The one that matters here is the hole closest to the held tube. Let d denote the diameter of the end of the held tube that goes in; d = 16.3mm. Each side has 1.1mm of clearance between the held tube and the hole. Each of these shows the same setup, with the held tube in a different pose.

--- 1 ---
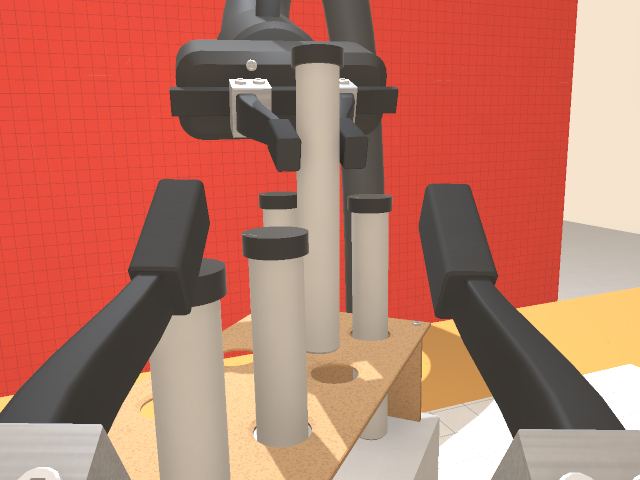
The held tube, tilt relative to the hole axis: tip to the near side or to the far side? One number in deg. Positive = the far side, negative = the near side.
-5

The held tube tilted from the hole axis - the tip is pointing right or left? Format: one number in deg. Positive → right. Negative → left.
-1

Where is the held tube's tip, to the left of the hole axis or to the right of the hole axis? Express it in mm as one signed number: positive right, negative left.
-5.9

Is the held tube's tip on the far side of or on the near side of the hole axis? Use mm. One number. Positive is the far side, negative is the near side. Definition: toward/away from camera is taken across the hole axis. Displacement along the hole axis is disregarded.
+4.4

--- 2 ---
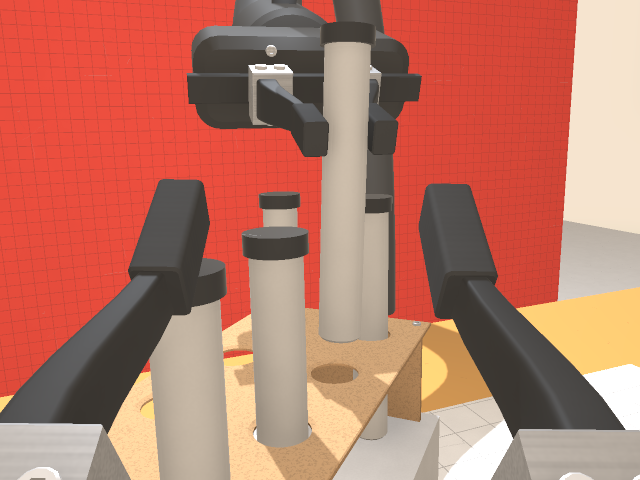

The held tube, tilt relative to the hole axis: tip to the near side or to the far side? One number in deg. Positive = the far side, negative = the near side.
-1

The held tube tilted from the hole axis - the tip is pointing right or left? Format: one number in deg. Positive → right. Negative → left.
-2

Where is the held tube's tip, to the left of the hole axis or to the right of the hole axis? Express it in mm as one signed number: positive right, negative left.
+2.1

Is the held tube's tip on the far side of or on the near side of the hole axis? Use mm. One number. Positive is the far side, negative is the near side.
+1.9

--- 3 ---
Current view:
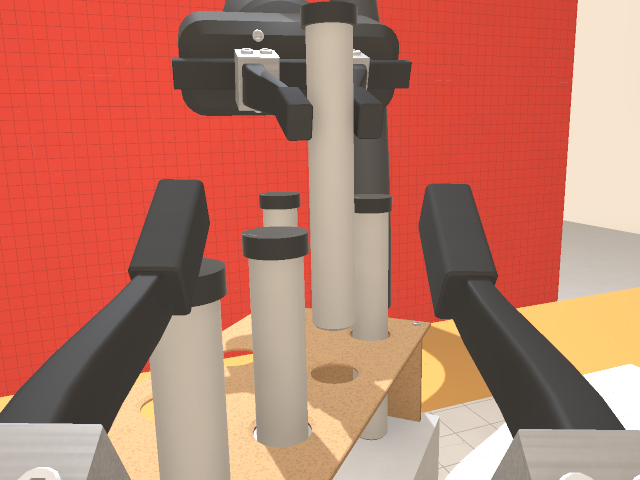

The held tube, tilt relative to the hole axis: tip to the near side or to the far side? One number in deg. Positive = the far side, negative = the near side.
0

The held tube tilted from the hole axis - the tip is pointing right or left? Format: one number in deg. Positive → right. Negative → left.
0

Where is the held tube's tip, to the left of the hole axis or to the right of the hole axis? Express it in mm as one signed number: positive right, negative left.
0.0

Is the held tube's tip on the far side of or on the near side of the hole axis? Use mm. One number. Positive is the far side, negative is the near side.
0.0

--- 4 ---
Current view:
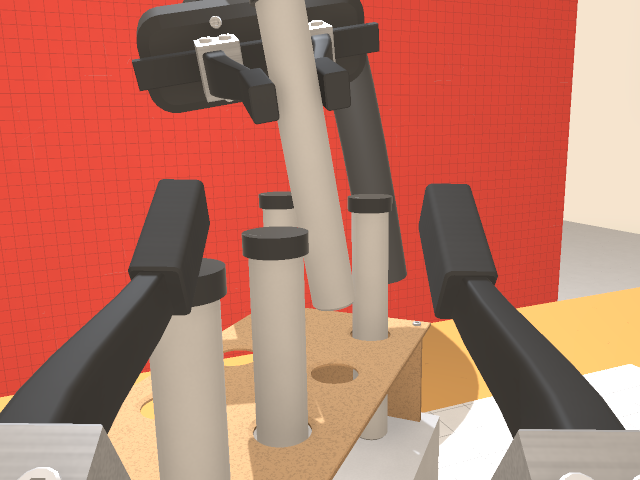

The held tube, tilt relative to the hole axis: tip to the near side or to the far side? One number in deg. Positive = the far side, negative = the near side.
+2

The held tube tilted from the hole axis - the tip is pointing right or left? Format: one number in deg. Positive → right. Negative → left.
+9

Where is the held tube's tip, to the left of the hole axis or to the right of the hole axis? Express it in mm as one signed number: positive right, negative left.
+0.4

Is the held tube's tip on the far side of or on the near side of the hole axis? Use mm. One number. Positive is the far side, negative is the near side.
-2.7

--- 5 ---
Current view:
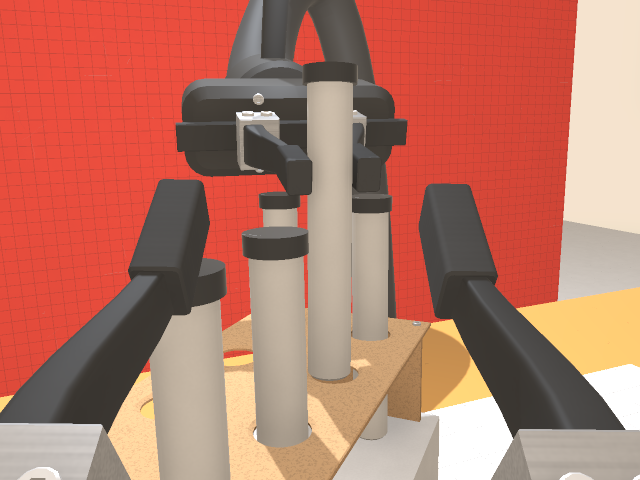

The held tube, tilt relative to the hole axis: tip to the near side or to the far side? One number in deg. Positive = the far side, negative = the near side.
-2

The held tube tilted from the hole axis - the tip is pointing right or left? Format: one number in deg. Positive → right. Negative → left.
-1

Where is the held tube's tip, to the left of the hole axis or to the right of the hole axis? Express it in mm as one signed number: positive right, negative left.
-2.0

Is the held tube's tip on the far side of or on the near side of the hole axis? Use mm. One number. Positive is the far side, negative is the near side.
-2.9

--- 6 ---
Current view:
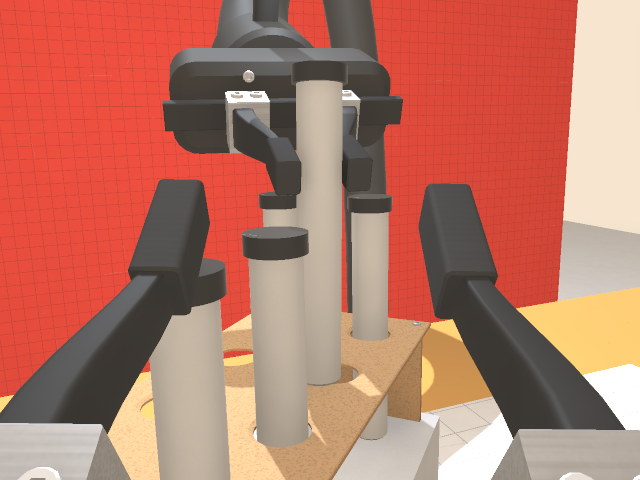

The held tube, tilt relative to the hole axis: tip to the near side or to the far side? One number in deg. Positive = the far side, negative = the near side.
-4

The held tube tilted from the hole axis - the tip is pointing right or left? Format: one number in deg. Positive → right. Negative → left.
-1

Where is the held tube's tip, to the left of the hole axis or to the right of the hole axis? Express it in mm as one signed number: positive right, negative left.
-6.0

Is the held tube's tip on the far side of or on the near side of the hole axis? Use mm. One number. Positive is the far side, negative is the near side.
-7.5

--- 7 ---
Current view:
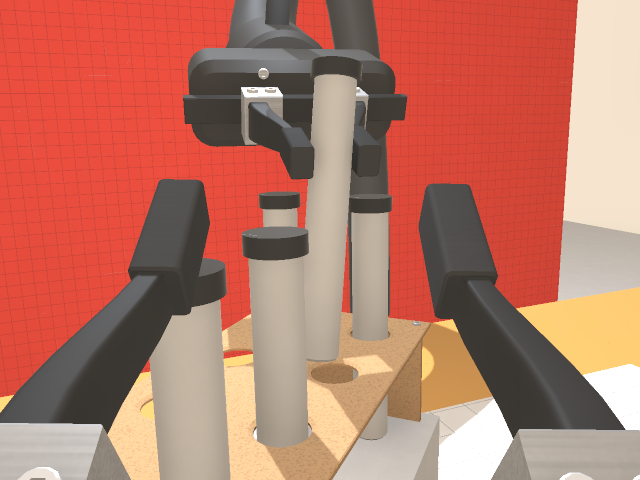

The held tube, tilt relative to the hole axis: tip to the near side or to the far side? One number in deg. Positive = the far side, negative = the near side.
-9

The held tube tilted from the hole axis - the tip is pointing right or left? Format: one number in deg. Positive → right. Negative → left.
-5

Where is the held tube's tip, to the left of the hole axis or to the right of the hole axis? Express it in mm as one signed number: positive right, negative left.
-6.6

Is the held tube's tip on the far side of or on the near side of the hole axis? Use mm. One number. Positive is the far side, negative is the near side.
+2.0

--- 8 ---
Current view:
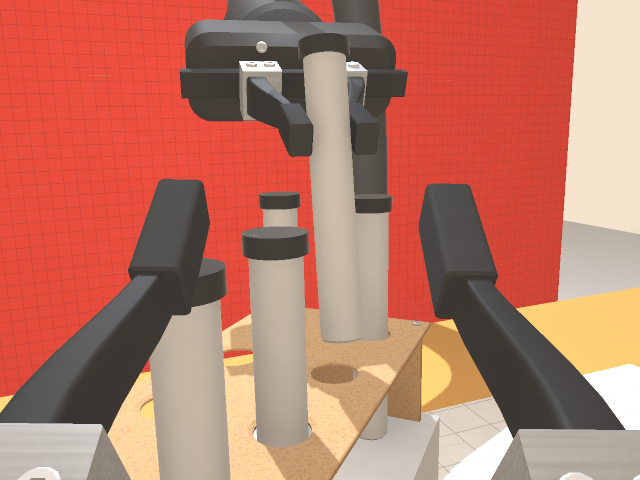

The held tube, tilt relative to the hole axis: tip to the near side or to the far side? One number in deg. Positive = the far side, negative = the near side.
-10

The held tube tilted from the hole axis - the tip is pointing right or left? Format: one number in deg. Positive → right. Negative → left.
+3

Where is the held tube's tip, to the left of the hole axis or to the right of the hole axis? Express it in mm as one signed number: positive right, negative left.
+3.1

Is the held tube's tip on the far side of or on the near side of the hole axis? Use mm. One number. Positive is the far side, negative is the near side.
+0.3
